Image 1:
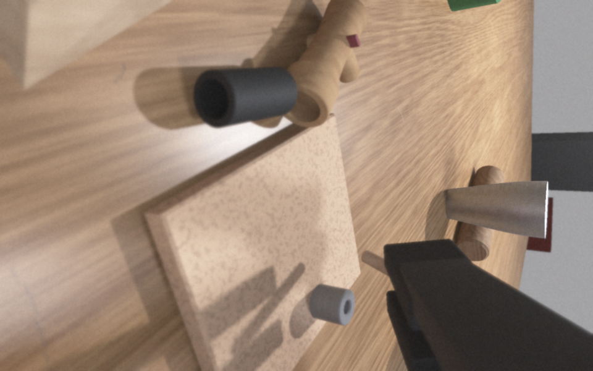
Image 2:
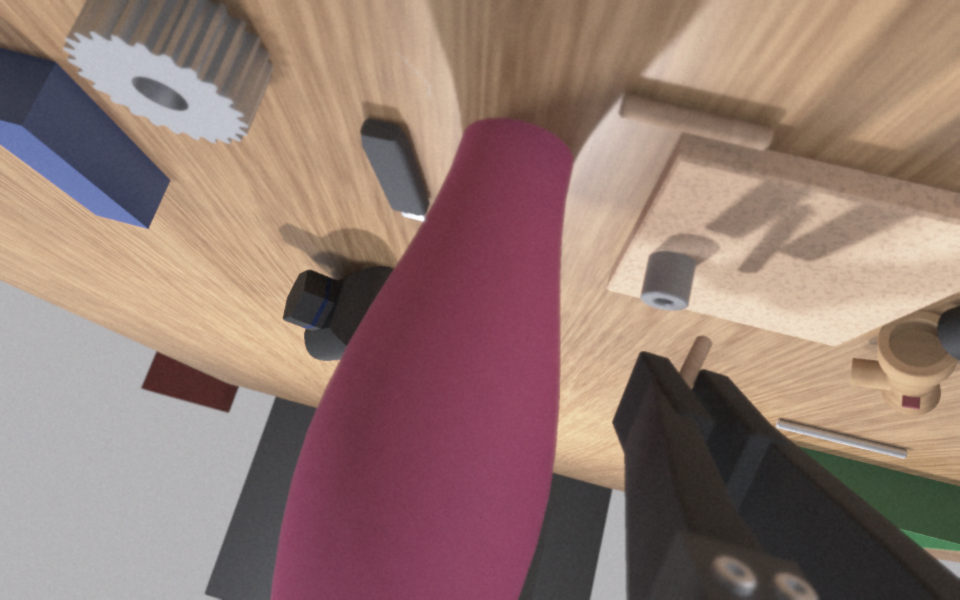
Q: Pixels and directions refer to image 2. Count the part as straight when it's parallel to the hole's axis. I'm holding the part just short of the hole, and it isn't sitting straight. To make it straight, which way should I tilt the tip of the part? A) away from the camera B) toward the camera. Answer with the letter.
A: B
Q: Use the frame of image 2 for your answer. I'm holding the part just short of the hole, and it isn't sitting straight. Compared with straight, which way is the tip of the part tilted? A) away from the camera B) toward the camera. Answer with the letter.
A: A
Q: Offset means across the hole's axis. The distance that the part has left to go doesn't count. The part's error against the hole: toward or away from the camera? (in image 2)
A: Away
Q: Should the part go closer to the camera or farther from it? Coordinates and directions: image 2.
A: Closer
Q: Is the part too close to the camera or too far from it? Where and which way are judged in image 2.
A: Too far
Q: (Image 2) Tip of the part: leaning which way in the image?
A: Right
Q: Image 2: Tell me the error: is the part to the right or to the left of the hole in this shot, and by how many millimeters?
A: To the right, 12.2 millimeters
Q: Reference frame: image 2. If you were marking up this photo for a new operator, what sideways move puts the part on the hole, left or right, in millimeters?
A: Left, 12.2 mm
